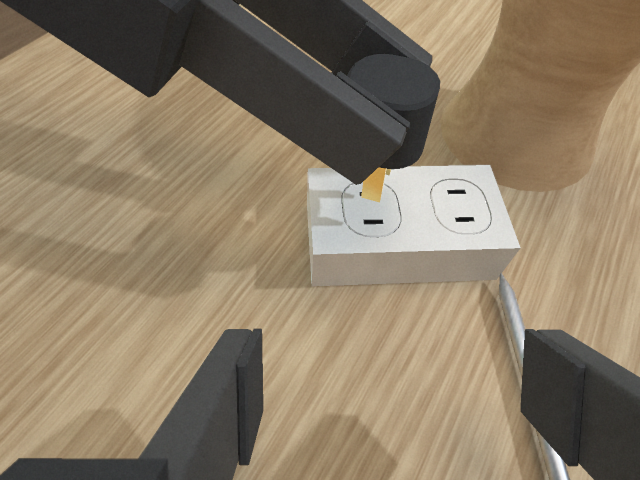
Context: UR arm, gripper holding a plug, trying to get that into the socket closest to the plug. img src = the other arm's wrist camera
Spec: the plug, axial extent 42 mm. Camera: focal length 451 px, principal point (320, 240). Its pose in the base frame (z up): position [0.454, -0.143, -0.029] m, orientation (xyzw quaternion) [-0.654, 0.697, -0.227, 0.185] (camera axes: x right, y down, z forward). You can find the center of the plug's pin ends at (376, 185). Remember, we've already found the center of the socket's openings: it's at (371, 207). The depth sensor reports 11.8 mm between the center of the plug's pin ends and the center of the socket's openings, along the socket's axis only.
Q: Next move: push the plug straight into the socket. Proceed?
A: Not yet. Roll the plug 23° counterclockwise, as seen from its upper end. Then guide it straight in.
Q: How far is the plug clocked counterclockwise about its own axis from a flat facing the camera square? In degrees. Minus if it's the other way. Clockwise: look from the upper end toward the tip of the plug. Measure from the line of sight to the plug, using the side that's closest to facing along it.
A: -9
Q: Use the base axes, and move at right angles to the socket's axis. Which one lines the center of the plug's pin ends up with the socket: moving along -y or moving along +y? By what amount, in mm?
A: 0 mm
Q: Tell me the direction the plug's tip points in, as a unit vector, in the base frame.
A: [-0.02, -0.03, -1.00]
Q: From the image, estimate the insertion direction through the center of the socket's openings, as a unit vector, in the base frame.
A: [0.00, 0.00, -1.00]
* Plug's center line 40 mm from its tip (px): (392, 83)
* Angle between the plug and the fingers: 62°
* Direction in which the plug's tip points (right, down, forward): [-0.01, 0.58, 0.82]
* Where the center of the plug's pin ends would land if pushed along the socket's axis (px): (371, 207)
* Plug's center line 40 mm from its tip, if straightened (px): (397, 85)
